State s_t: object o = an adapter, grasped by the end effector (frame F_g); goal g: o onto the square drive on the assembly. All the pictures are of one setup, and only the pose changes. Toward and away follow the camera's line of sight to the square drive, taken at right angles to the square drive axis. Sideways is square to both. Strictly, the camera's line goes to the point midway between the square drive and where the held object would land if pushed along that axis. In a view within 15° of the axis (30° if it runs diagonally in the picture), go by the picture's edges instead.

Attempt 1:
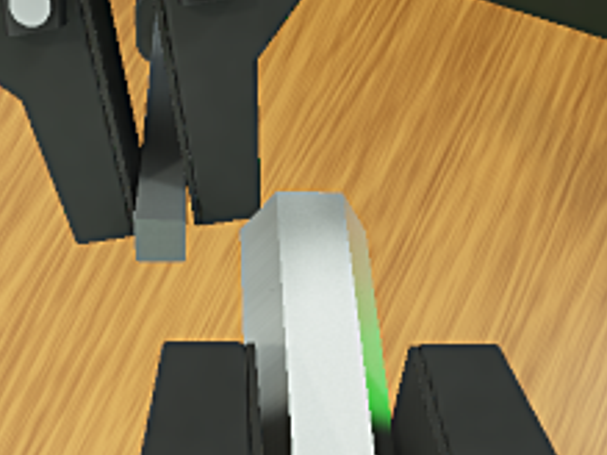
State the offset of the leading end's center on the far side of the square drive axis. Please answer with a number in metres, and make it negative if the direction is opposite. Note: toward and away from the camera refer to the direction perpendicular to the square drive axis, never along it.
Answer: -0.0020
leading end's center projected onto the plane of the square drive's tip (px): (301, 220)
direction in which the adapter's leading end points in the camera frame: [0.00, -0.83, 0.55]

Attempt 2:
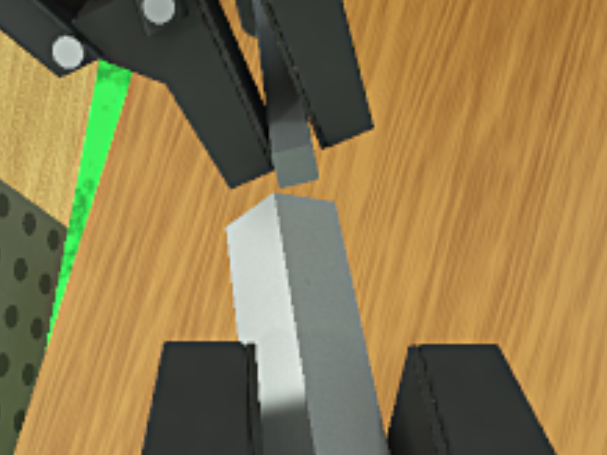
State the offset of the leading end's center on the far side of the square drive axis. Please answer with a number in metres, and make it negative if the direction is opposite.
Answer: -0.0085
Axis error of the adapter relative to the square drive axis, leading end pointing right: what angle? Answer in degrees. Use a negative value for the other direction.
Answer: -1
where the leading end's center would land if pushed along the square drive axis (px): (270, 119)
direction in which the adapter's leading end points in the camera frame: [-0.06, -0.82, 0.58]

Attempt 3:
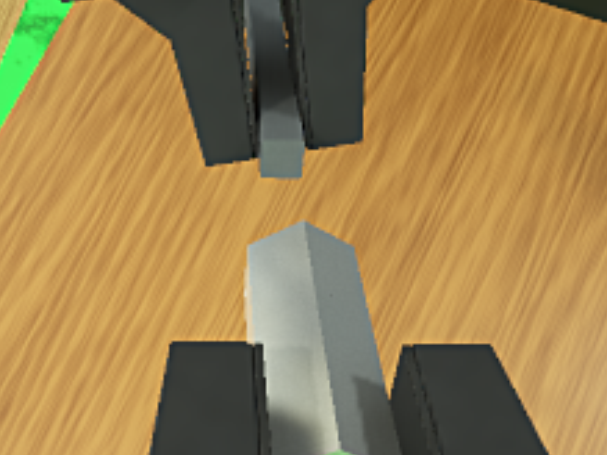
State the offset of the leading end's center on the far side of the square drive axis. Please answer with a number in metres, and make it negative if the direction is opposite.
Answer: 0.0000
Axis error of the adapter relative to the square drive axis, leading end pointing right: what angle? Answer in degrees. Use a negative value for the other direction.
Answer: 0
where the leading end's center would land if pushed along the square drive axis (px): (282, 159)
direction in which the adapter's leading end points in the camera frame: [0.00, -0.68, 0.74]

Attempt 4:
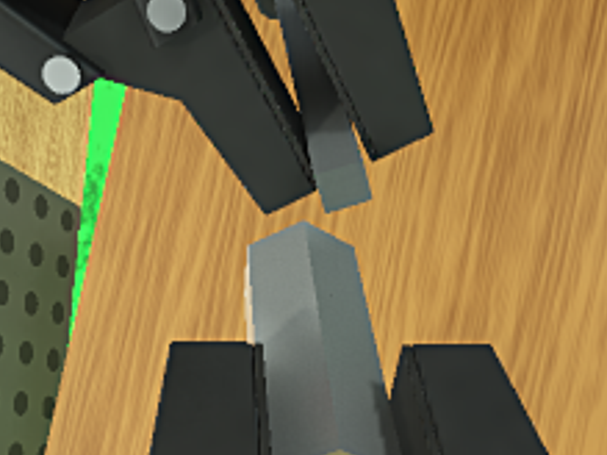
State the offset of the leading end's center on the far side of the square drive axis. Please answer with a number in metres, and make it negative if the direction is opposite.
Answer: 0.0046
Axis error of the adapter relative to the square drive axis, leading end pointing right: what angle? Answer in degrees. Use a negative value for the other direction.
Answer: 1
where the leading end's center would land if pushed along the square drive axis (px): (290, 229)
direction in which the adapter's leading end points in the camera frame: [0.00, -0.68, 0.74]

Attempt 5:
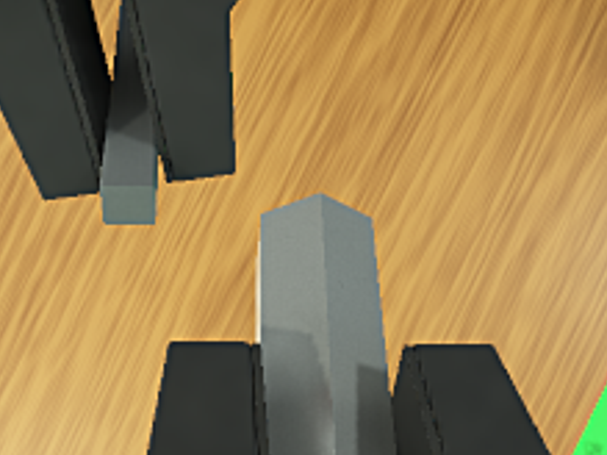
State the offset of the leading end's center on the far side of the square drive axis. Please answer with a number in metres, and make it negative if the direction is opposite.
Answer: 0.0047
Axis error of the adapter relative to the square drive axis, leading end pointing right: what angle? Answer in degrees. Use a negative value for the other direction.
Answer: 2
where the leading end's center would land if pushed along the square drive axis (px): (312, 230)
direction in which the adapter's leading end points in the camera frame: [0.04, -0.81, 0.59]

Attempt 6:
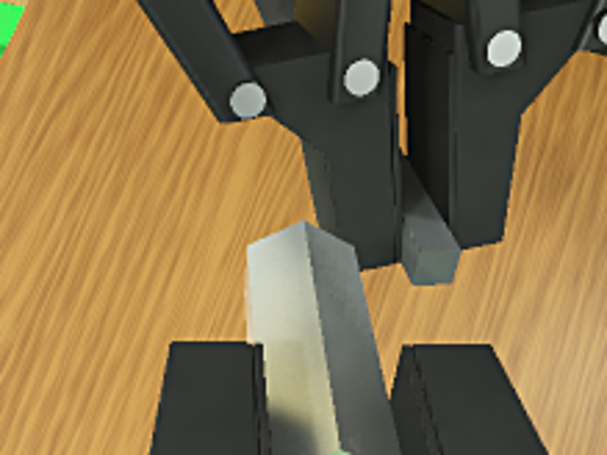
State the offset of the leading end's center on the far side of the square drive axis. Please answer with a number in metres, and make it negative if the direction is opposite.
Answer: -0.0198
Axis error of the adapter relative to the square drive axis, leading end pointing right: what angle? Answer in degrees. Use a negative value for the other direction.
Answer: 6
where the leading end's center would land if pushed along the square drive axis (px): (280, 220)
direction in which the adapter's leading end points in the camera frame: [0.00, -0.68, 0.74]

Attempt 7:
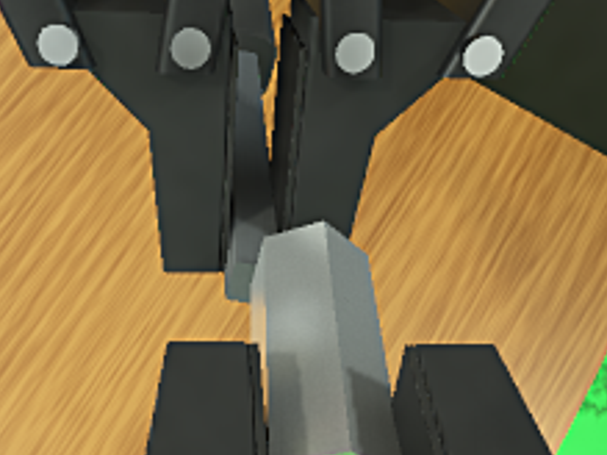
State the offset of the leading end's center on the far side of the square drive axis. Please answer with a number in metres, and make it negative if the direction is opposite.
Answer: -0.0029
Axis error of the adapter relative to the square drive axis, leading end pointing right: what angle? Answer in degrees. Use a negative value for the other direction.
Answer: 2
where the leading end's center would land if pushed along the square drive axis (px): (306, 260)
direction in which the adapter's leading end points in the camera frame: [0.04, -0.68, 0.73]

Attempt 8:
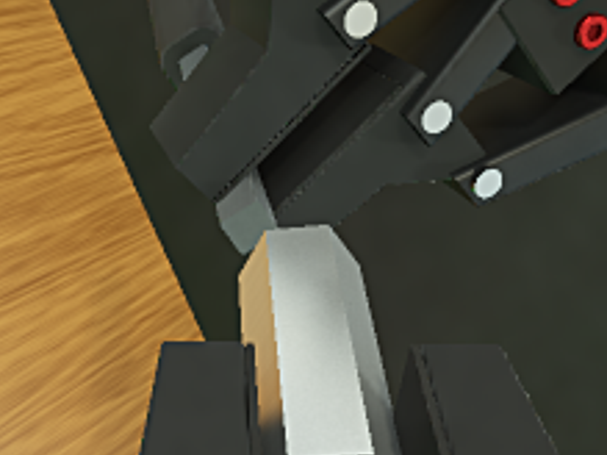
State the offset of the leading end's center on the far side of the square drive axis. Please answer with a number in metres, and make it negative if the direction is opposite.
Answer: -0.0005
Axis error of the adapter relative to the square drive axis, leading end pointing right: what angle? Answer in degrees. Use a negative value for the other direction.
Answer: 7
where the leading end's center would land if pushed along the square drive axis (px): (278, 215)
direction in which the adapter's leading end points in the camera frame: [0.00, -0.68, 0.74]
